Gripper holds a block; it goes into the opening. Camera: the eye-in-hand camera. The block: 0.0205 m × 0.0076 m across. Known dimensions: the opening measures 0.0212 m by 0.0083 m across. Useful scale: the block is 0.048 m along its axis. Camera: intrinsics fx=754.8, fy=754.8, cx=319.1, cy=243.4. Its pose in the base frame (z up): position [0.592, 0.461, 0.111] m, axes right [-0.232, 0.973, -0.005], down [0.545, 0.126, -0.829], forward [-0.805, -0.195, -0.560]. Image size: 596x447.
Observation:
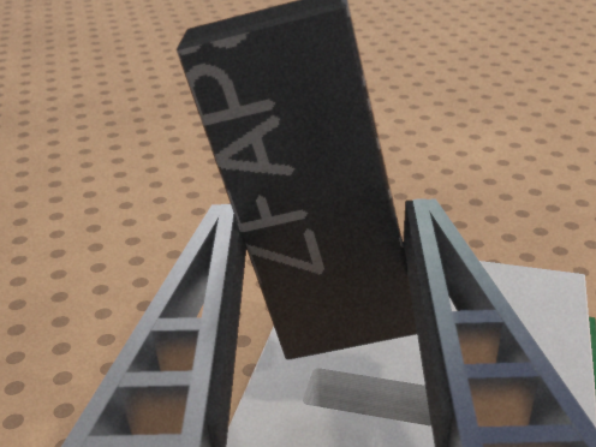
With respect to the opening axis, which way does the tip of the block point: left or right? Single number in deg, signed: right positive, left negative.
14
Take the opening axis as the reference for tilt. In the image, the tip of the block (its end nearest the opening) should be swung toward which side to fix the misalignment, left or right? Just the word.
left
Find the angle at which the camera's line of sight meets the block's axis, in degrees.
53 degrees
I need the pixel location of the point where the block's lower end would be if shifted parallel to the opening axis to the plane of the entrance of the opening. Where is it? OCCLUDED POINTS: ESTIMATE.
(351, 389)
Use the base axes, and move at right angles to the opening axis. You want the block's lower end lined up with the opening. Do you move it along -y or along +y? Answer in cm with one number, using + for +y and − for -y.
0.4
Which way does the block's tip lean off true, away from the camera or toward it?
Toward
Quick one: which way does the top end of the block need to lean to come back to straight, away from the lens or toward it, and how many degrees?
Toward the lens, 2°
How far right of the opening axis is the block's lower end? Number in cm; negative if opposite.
-0.3
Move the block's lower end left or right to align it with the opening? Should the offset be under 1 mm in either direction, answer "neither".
right
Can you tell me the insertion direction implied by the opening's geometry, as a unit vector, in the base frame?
[0.00, 0.00, -1.00]
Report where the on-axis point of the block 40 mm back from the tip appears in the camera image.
(280, 82)
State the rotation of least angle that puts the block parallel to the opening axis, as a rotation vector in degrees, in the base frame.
[-14, 0, 0]
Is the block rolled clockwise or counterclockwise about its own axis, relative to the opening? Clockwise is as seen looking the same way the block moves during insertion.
counterclockwise
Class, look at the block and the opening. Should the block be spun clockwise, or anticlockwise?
clockwise
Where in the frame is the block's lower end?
(352, 333)
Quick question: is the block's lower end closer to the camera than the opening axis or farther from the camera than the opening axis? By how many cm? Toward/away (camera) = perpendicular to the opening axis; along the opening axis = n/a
farther, 0.1 cm
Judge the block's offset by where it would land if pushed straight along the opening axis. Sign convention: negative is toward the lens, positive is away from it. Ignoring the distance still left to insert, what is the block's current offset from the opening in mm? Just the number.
1
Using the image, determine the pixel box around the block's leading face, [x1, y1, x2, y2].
[289, 308, 418, 360]
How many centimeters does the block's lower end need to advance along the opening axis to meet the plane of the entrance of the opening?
1.1 cm
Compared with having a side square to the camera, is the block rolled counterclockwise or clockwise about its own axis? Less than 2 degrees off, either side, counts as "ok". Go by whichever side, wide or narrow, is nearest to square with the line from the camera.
clockwise
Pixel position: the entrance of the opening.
(373, 396)
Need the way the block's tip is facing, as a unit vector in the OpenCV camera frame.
[0.24, 0.83, 0.50]
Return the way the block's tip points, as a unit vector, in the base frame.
[0.00, 0.25, -0.97]
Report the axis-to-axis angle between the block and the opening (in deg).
14 degrees
